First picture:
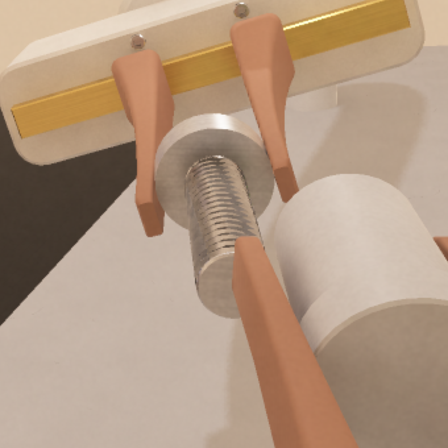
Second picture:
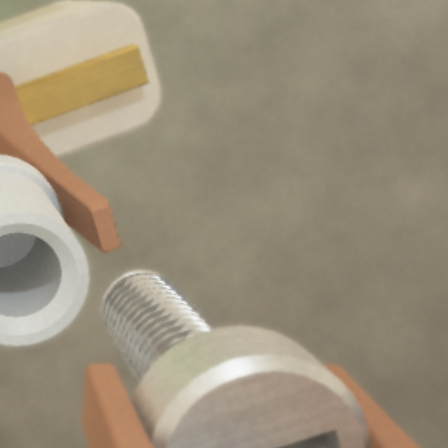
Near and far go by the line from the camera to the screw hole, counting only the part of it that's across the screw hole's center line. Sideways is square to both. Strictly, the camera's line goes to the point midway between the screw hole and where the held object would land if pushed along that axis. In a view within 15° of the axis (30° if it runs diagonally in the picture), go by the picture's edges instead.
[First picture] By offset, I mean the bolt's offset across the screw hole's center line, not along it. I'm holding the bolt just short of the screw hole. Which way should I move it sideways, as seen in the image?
Right.
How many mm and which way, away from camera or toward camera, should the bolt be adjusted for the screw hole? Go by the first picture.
4.1 mm toward the camera.
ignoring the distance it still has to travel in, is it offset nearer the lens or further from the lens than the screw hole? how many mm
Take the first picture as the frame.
further from the lens, 4.1 mm
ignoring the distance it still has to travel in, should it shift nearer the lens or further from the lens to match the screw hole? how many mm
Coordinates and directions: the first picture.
nearer the lens, 4.1 mm
